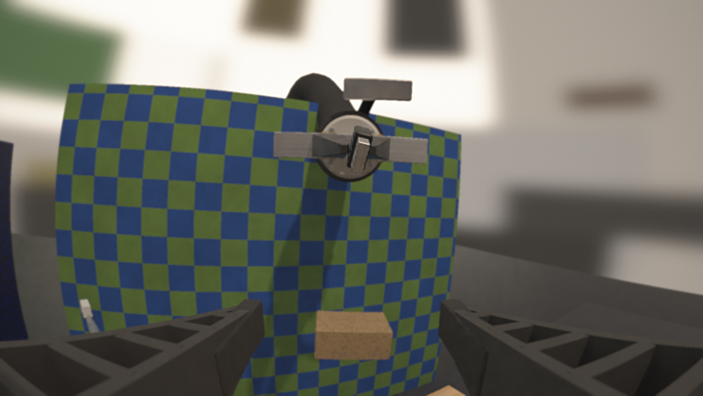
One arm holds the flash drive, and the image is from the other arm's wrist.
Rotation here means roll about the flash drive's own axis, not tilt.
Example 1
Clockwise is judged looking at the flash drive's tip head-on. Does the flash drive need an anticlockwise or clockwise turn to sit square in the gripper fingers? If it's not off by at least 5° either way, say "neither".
Anticlockwise

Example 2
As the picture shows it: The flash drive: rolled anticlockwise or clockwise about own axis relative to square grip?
Clockwise

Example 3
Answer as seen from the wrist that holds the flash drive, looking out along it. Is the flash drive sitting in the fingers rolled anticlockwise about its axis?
Yes

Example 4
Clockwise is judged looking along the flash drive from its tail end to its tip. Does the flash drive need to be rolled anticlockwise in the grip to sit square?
No
